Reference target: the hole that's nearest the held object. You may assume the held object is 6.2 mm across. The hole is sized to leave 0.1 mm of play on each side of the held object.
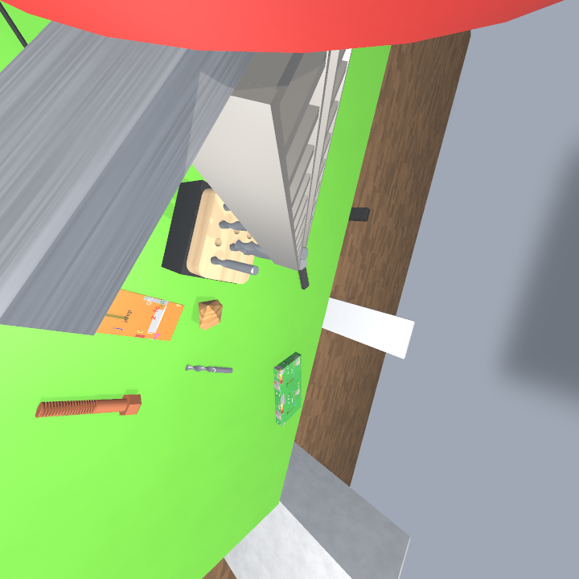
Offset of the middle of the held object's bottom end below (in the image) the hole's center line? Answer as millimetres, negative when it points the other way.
-1.0

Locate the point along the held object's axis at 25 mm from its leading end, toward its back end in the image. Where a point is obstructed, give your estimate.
[258, 247]

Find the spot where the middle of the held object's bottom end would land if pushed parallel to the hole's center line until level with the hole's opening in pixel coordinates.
[213, 240]

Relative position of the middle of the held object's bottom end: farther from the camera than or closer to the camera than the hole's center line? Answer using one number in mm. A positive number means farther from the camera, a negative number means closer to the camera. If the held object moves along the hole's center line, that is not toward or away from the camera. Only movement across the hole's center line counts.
-4.0

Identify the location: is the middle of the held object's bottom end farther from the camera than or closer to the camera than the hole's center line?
Closer

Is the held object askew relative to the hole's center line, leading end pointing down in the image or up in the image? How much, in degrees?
1 degree down

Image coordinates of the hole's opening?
[218, 242]

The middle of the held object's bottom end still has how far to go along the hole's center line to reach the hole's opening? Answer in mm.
27.9 mm

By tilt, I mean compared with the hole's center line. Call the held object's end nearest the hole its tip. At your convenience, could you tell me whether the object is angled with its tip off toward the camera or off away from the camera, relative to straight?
Away

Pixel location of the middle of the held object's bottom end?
[237, 244]
